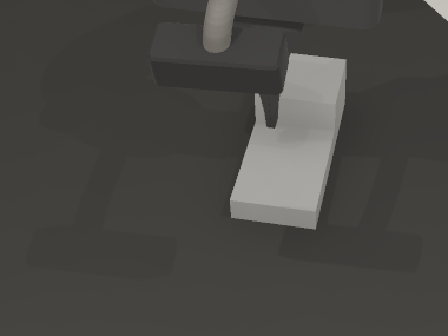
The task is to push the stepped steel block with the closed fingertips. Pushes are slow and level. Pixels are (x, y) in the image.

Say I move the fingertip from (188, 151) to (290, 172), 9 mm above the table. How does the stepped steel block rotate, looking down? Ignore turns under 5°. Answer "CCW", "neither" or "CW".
CCW
